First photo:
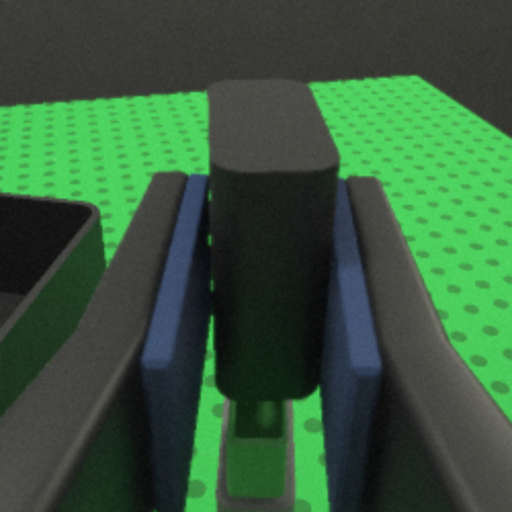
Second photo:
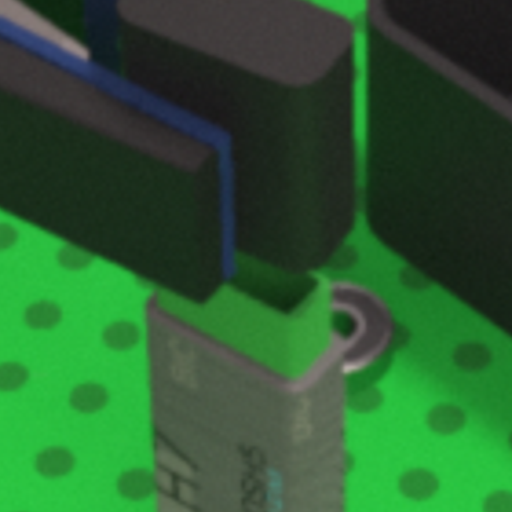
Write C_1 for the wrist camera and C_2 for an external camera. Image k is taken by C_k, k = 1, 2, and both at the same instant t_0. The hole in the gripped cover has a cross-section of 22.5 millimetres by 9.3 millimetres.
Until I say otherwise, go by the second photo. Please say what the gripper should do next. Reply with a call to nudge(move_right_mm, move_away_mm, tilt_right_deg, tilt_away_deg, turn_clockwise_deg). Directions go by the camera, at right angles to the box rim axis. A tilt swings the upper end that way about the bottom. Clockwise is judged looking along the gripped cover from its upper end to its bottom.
nudge(-0.2, 0.3, 0, 0, 6)

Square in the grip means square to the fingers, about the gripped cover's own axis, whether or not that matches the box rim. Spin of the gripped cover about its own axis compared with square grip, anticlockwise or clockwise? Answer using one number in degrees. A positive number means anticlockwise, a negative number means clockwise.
6

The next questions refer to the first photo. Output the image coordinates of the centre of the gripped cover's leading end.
[260, 329]

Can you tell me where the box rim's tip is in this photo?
[258, 385]

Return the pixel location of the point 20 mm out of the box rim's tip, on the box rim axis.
[261, 266]

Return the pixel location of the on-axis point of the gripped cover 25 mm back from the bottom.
[265, 156]

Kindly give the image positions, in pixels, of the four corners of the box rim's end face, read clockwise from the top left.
[234, 334], [285, 335], [287, 447], [225, 445]

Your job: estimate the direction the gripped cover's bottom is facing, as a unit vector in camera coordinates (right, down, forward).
[-0.01, 0.86, 0.51]

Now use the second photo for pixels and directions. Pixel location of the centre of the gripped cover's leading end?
[241, 207]

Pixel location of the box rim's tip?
[241, 264]

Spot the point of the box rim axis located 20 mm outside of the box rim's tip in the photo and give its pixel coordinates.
[237, 141]

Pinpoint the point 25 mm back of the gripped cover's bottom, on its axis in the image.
[236, 48]

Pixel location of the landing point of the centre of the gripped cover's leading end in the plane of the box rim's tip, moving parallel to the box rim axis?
[243, 266]

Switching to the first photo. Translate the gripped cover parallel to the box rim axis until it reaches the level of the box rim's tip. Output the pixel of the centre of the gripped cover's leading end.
[259, 383]
